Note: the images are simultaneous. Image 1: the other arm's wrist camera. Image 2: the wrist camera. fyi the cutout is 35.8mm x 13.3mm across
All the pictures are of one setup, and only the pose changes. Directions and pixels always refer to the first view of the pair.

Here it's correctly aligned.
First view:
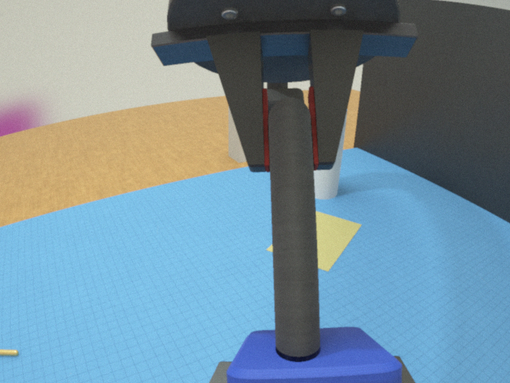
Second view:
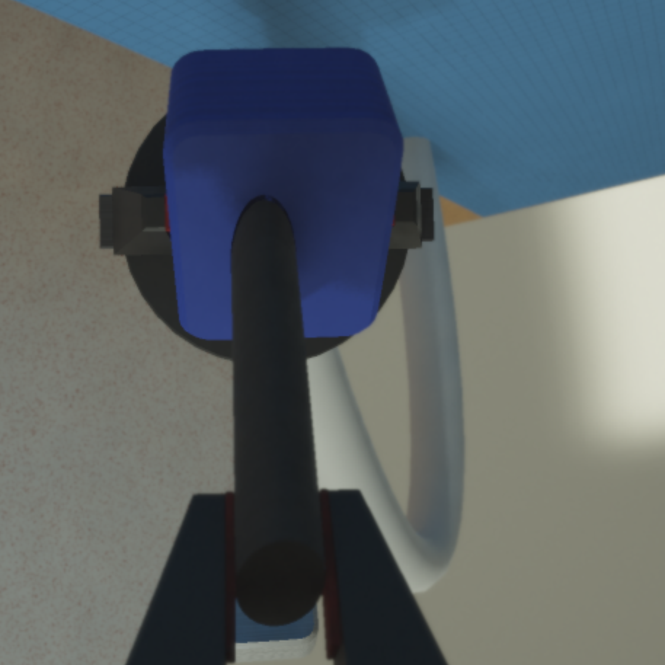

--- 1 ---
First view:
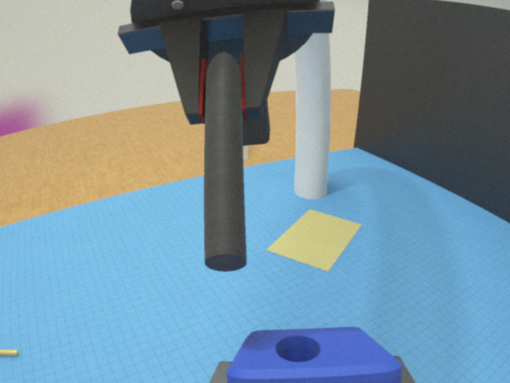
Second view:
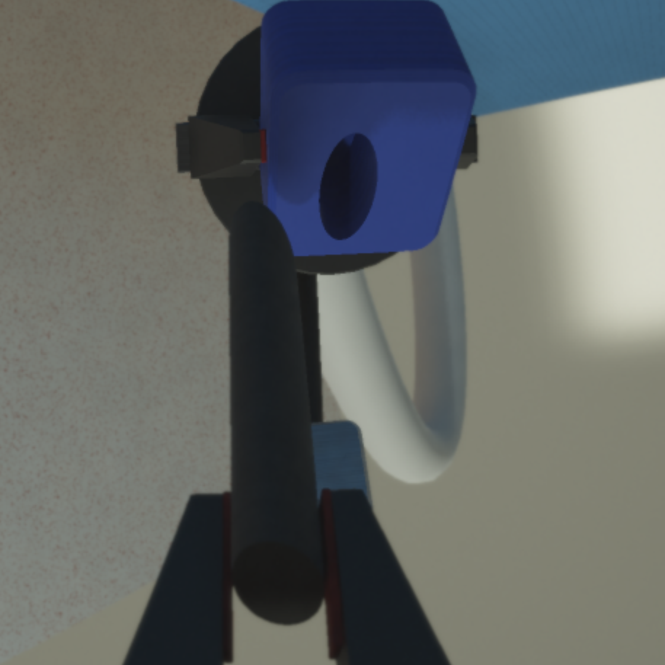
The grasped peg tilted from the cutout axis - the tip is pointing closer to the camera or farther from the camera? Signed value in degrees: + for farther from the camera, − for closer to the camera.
-8

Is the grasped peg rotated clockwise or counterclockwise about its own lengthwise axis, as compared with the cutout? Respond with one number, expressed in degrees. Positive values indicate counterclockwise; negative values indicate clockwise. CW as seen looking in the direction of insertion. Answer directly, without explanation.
8

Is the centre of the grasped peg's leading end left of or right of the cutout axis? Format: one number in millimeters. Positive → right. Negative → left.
-20.8

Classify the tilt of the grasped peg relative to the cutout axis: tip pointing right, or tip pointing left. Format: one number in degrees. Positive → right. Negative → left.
1

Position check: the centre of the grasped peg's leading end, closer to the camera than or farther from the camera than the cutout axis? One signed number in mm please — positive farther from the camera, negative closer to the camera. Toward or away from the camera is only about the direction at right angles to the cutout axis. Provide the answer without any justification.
6.8
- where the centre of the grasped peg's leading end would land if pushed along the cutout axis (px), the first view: (229, 344)

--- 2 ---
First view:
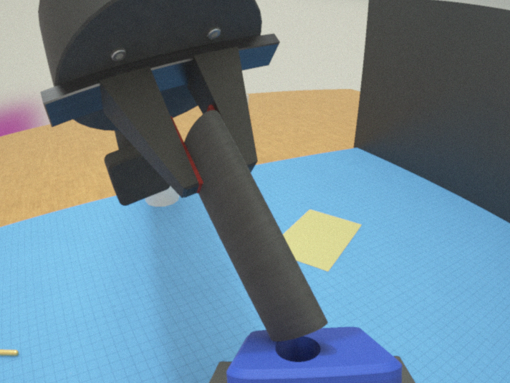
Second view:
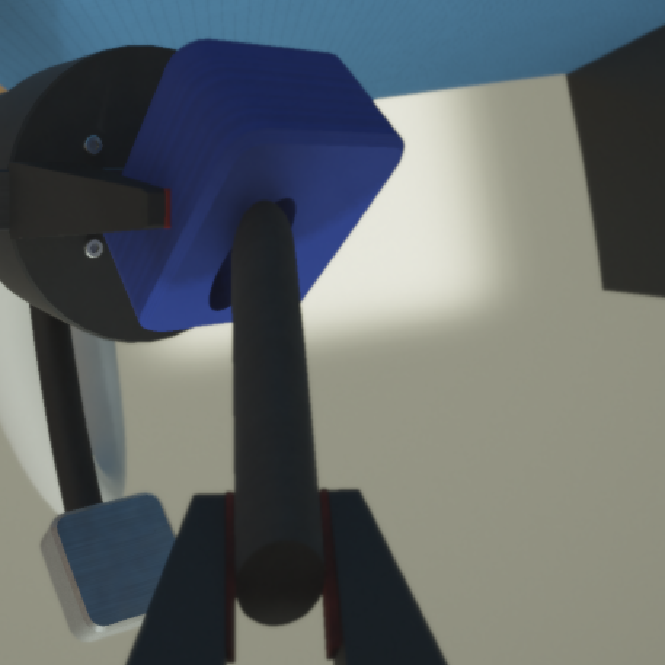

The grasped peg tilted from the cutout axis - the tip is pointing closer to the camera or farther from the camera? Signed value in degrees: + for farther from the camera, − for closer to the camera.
-1

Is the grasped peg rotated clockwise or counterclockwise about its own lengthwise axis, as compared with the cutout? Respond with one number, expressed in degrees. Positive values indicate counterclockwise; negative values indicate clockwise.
23

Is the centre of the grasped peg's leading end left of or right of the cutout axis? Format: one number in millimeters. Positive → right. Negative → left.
-0.2

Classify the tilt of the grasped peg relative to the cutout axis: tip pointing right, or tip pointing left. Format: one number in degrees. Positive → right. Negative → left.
25

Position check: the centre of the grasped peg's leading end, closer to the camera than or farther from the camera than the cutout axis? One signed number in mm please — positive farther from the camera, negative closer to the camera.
2.2
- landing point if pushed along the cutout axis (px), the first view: (297, 345)

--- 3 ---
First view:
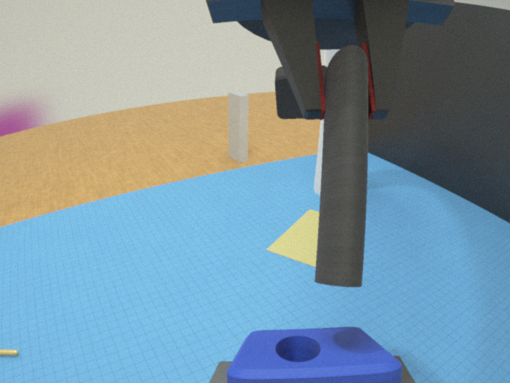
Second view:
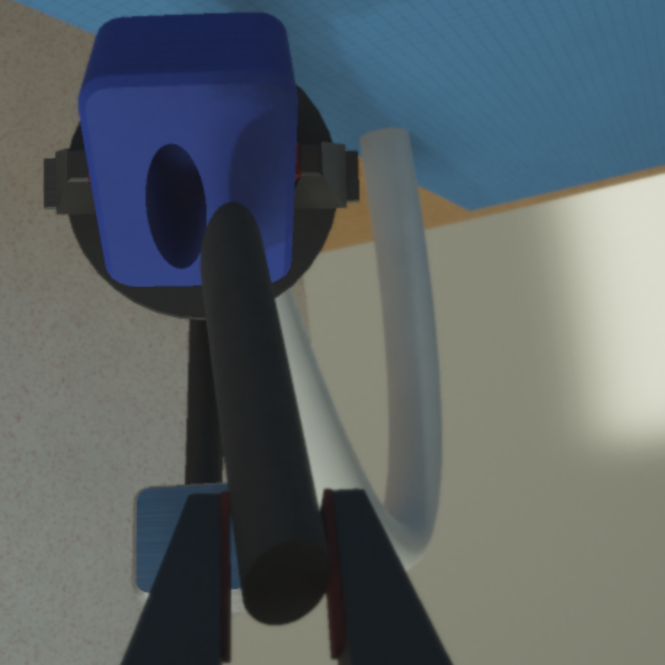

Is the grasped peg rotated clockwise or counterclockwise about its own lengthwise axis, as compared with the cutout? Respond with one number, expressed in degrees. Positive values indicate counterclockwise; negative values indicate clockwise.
0

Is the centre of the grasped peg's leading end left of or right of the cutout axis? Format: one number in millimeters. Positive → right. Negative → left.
12.0

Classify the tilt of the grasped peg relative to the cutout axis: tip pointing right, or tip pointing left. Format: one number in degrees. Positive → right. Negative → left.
-6
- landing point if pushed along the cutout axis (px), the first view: (338, 345)

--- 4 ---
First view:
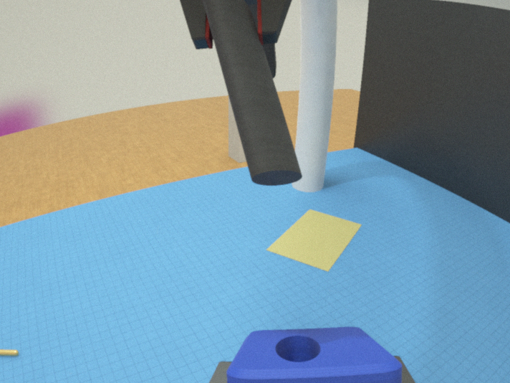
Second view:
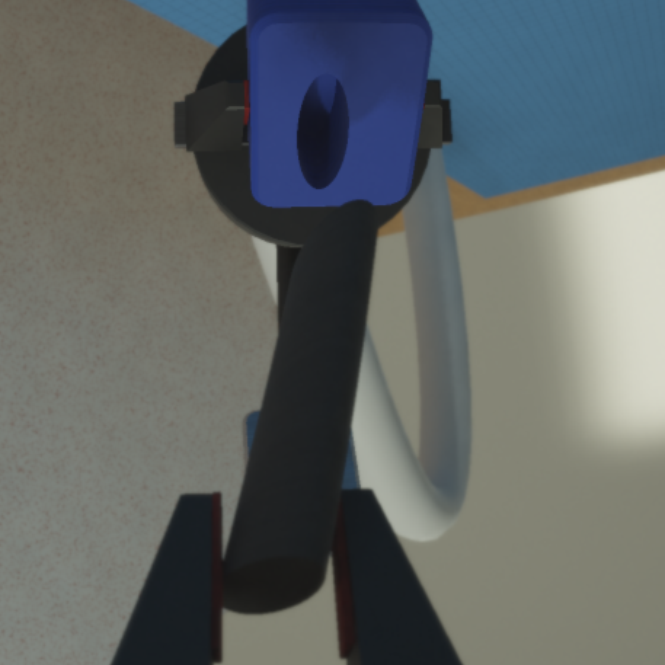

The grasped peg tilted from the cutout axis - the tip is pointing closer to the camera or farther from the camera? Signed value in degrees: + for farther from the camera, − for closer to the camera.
4

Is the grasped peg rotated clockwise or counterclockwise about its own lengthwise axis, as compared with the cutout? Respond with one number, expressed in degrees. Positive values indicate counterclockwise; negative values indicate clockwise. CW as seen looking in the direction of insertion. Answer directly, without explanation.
-17

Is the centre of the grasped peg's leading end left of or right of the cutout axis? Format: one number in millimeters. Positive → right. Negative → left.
-4.0

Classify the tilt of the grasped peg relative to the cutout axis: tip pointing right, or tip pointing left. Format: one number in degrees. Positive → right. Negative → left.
13

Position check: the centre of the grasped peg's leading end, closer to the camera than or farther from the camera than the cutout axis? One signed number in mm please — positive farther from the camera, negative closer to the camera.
5.8
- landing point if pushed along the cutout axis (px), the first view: (284, 343)

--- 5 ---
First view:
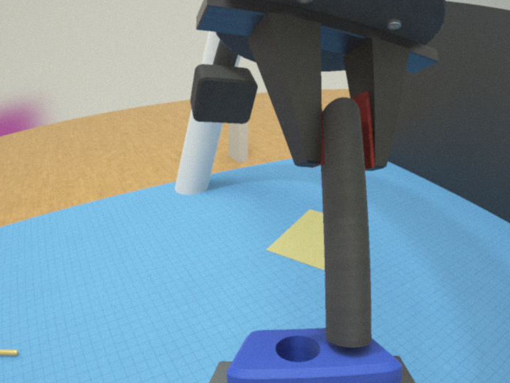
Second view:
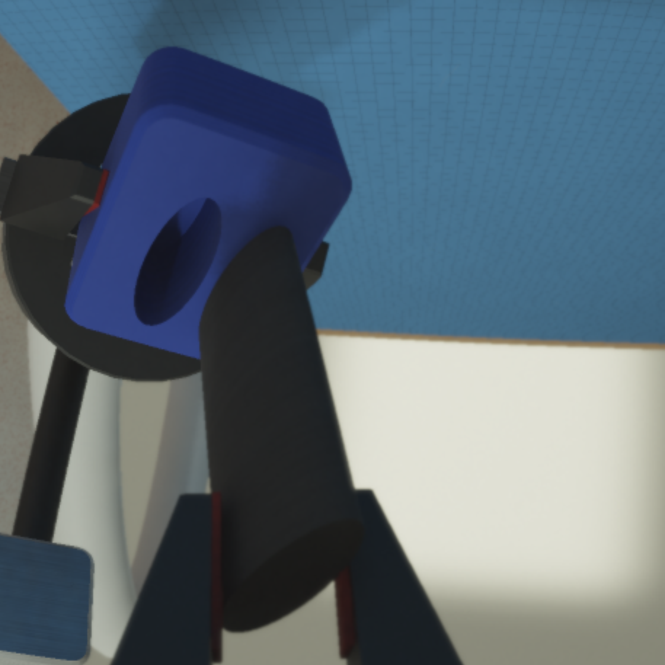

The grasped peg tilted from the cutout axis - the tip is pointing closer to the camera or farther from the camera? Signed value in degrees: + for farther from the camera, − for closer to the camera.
-3

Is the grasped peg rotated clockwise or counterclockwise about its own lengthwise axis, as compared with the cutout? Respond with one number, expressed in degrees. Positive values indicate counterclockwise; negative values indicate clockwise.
-2

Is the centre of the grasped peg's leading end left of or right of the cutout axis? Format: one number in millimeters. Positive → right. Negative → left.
14.9

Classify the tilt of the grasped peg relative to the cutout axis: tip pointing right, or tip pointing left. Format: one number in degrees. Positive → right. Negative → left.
-1
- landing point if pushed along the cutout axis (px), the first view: (347, 344)
